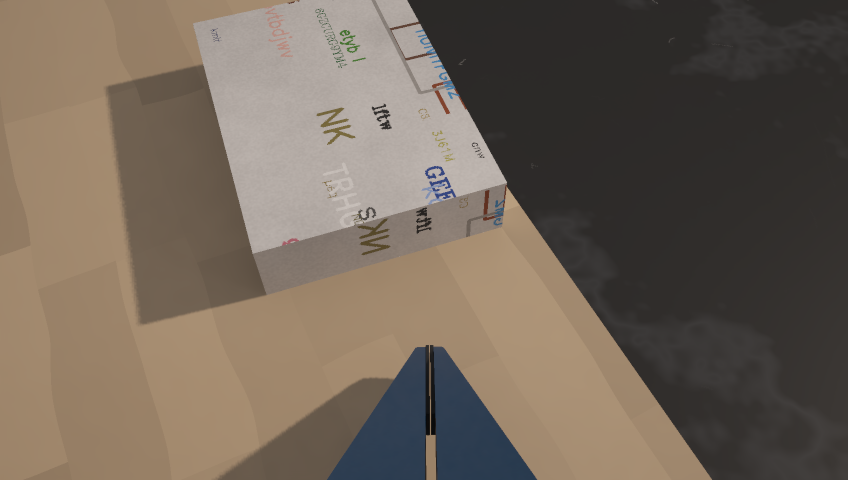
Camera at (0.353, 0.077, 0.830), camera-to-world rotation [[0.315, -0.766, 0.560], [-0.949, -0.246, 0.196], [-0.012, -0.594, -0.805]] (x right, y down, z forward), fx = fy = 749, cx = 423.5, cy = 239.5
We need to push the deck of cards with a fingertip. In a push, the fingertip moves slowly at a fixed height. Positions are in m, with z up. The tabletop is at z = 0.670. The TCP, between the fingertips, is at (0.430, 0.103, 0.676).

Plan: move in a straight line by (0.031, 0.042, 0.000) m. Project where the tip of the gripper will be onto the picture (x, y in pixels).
(313, 210)

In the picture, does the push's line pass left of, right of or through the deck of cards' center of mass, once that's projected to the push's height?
Left of it

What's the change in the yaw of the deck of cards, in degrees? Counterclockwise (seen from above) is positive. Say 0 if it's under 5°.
-11

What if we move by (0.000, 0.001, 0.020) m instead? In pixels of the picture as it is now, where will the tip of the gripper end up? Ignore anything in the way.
(424, 308)
